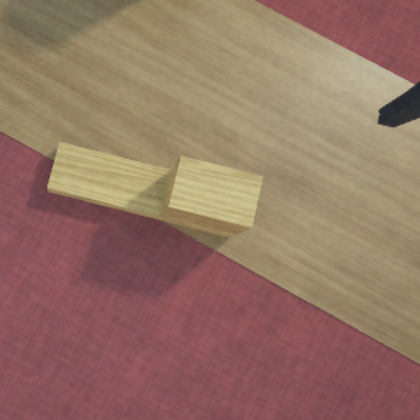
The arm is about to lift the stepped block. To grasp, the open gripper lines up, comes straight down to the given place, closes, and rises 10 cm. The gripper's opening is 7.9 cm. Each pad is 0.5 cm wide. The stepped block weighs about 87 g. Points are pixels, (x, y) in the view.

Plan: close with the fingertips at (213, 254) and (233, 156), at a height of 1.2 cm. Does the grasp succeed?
Yes
